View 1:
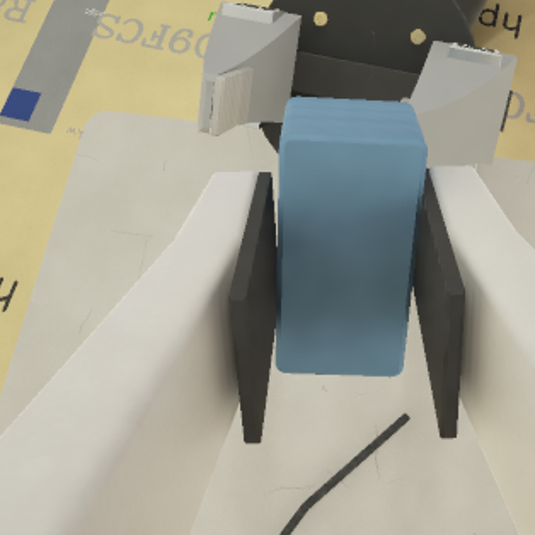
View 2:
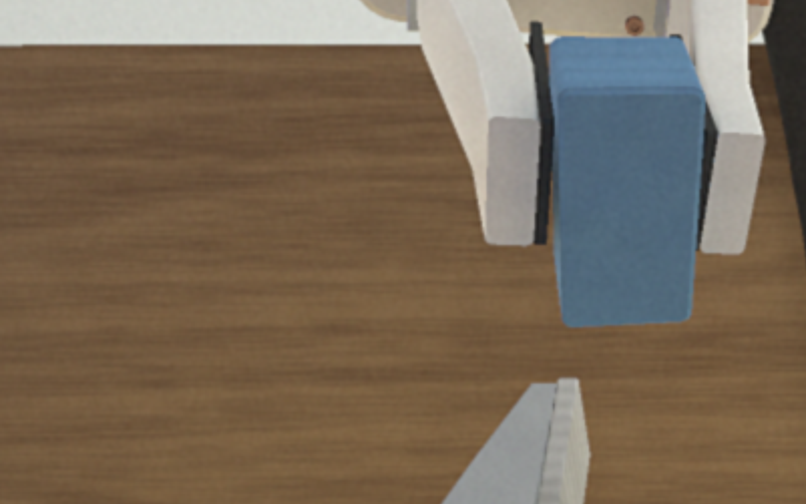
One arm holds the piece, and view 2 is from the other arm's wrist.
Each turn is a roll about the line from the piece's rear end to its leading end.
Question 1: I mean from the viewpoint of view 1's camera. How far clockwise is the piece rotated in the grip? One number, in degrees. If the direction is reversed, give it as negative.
5
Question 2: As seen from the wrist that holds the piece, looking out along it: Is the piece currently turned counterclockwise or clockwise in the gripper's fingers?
clockwise
